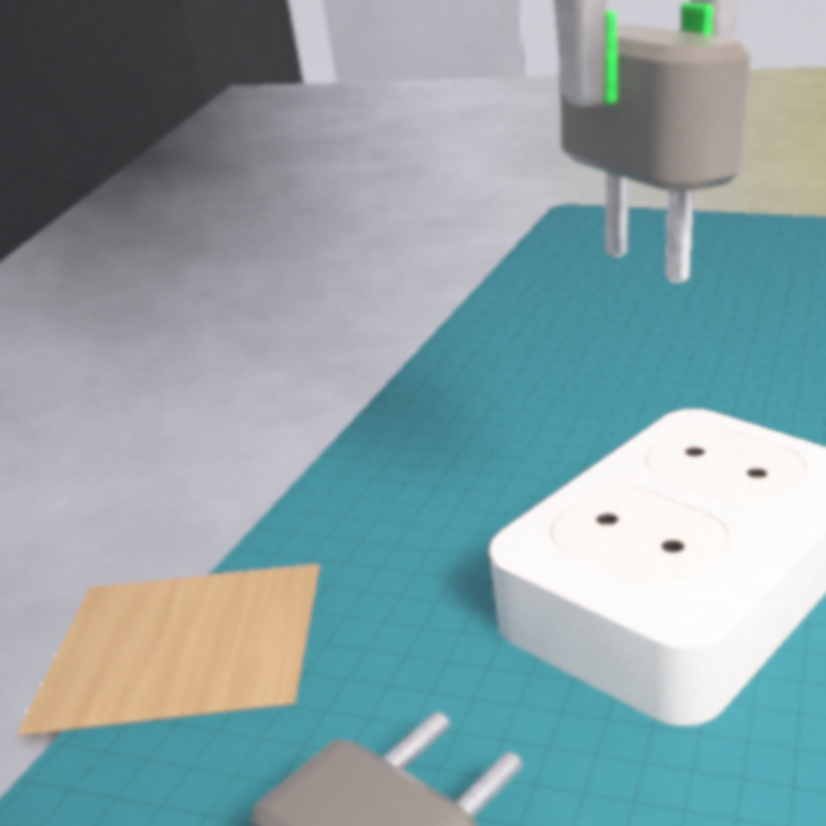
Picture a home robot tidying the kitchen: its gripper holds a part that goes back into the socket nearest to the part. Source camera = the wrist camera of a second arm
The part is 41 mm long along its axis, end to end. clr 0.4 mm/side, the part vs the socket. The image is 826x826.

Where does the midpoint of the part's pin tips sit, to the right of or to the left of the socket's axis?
right
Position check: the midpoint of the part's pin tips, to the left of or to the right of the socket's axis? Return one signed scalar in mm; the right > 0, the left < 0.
1.4
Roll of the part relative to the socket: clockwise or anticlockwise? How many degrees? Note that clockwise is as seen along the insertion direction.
clockwise, 16°
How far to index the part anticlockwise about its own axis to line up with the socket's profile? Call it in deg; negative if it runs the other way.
16
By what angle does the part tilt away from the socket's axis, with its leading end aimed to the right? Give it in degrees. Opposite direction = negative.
-1
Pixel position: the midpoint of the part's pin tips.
(645, 265)
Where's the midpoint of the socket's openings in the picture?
(639, 532)
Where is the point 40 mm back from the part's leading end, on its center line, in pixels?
(651, 38)
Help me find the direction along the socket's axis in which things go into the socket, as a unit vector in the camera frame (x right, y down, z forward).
[0.02, 0.82, 0.57]
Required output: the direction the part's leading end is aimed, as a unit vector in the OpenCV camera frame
[-0.01, 0.84, 0.54]
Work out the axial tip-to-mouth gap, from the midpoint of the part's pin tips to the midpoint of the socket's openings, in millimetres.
64.8 mm
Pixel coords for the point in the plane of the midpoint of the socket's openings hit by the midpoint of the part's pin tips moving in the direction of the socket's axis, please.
(645, 534)
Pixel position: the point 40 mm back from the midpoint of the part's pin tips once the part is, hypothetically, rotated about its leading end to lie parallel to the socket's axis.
(645, 39)
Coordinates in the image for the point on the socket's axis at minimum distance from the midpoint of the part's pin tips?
(638, 264)
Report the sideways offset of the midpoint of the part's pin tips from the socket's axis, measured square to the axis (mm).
1.6 mm
